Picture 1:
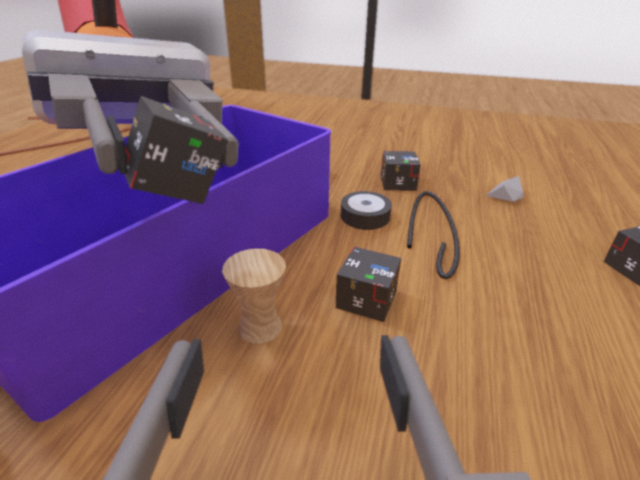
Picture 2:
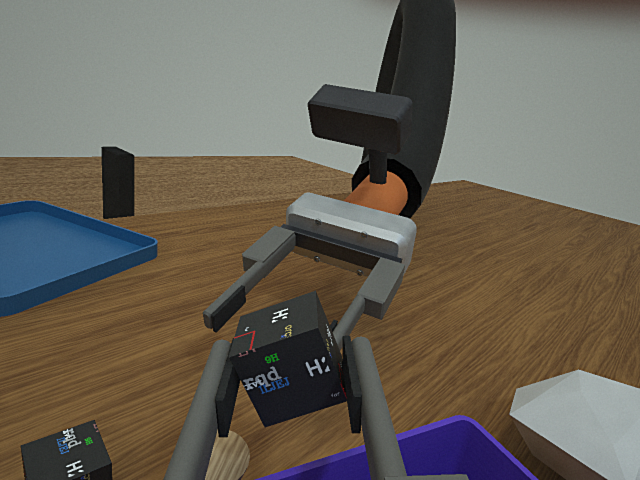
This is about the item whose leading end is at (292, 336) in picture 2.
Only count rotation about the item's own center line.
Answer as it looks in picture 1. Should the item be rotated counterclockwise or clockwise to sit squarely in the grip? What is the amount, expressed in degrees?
Counterclockwise, 20 degrees
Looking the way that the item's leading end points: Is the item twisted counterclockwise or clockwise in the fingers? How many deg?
Counterclockwise, 20 degrees
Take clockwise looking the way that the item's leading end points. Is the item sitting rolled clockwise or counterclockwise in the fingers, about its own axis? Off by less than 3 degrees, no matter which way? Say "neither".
Counterclockwise
